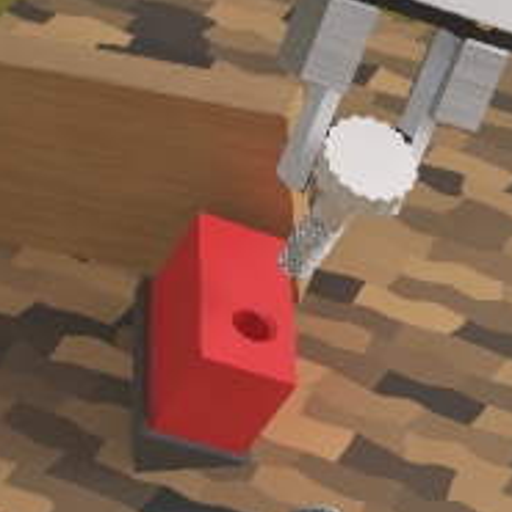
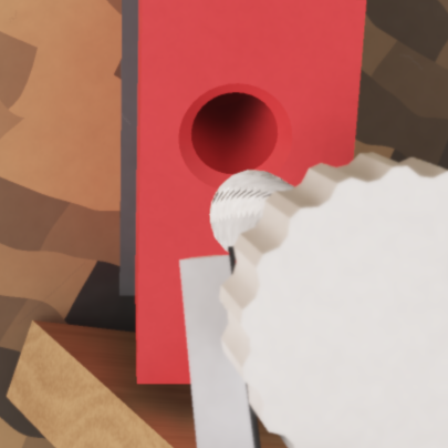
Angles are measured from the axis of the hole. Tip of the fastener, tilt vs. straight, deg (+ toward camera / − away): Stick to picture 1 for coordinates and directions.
-15.0°

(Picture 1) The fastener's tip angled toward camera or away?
away

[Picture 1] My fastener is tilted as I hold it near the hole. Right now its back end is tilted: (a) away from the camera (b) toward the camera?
b
